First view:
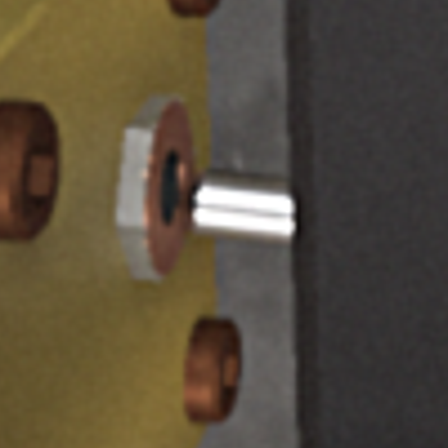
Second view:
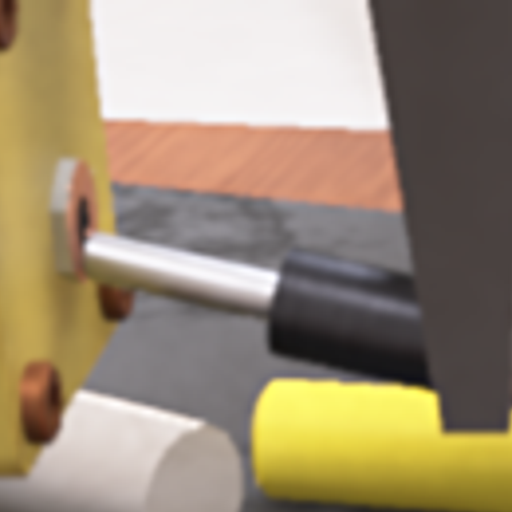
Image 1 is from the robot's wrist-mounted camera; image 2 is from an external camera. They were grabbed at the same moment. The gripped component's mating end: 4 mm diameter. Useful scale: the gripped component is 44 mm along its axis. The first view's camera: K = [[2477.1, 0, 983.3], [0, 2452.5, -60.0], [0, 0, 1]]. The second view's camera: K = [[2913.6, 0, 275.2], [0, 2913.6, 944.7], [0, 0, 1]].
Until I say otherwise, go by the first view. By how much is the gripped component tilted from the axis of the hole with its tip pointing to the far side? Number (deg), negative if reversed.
-13
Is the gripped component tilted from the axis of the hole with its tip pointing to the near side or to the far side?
Near side
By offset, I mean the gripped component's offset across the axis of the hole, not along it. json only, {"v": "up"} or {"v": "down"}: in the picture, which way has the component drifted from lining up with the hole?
{"v": "down"}
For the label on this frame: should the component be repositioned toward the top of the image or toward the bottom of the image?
Top
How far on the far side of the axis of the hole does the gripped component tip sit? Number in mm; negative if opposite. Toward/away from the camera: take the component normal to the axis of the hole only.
+2.8
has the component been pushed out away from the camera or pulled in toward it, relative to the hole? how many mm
pushed out away from the camera, 2.8 mm
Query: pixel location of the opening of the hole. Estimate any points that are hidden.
(169, 187)
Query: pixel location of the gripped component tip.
(189, 199)
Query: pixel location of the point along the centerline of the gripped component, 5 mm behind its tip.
(277, 209)
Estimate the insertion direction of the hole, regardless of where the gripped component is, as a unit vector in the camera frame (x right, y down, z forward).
[-1.00, -0.04, -0.06]
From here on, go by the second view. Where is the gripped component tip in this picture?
(86, 255)
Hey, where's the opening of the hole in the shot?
(83, 221)
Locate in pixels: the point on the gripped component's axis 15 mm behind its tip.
(252, 293)
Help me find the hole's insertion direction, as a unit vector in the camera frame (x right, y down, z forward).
[-0.98, -0.04, 0.19]
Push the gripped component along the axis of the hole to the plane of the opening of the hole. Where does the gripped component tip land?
(81, 255)
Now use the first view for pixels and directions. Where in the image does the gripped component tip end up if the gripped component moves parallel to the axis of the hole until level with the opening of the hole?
(181, 199)
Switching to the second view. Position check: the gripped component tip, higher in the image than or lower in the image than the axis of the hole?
Lower
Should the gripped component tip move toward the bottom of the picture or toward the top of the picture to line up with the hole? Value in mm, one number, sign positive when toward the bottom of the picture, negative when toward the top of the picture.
-2.7
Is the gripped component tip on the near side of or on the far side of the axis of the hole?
Near side
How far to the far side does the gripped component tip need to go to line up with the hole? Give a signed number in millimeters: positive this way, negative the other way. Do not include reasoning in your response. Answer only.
+0.9
